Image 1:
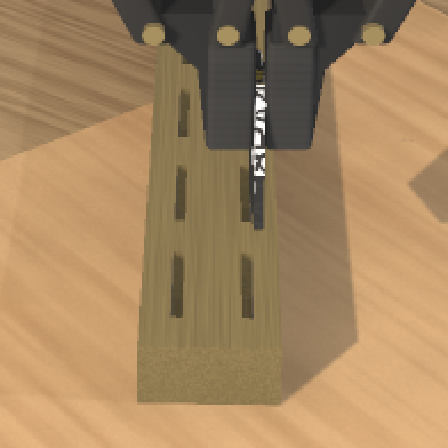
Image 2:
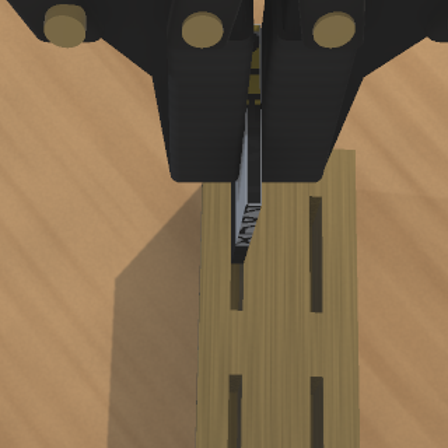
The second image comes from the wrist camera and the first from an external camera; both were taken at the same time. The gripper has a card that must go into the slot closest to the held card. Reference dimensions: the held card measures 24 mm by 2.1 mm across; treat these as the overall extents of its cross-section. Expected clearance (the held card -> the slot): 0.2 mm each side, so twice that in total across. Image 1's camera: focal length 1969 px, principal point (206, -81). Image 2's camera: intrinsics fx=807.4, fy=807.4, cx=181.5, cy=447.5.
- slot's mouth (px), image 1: (247, 284)
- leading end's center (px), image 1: (256, 207)
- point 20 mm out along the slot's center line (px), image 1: (249, 208)
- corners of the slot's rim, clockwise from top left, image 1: (241, 253), (252, 253), (253, 318), (242, 318)
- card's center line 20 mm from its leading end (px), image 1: (257, 120)
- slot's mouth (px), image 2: (237, 251)
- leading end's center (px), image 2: (237, 194)
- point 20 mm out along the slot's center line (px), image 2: (245, 200)
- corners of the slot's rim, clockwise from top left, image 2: (232, 194), (244, 194), (243, 310), (230, 310)
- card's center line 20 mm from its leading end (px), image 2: (246, 149)
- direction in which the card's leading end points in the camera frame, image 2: [0.00, 0.02, 1.00]
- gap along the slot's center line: 20.7 mm
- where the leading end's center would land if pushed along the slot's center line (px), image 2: (230, 248)
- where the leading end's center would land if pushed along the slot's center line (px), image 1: (253, 286)
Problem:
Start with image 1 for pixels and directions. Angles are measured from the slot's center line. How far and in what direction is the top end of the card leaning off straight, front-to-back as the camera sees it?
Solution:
11° away from the camera
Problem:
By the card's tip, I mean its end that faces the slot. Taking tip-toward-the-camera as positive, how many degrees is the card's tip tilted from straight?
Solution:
11 degrees
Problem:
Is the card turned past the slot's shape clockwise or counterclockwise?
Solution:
counterclockwise
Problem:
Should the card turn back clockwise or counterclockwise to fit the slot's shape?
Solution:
clockwise
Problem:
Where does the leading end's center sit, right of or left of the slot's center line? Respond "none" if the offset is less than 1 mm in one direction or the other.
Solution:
right
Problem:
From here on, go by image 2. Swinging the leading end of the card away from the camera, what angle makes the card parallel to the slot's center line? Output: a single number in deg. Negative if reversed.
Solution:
-11
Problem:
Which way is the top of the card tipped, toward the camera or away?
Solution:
toward
